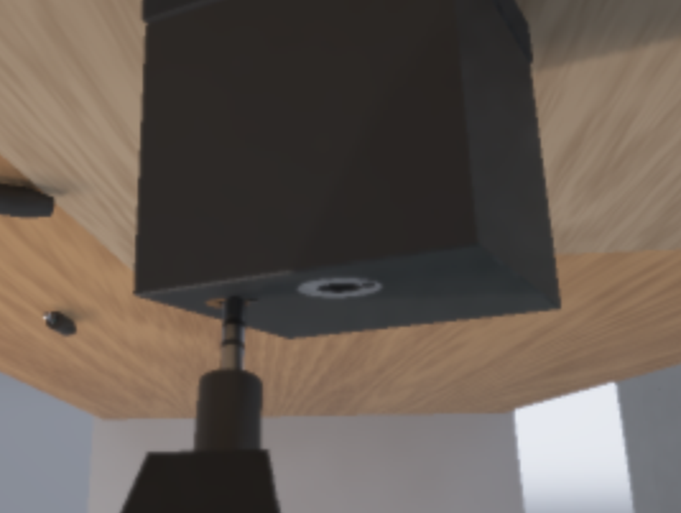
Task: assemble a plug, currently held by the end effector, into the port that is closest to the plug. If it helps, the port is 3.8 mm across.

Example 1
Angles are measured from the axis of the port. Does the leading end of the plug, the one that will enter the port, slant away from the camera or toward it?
away

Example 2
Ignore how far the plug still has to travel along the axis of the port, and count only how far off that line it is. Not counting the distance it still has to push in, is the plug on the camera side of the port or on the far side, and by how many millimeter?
On the camera side, 4.7 mm.

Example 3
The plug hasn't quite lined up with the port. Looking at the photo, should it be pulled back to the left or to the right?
It should be pulled back to the left.

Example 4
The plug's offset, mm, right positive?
1.2 mm

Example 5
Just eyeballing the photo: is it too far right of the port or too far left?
It's too far right.

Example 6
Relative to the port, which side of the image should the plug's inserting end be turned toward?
Left

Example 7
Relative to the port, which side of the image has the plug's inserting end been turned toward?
Right

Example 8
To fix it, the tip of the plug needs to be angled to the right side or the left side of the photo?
It needs to be angled to the left side.
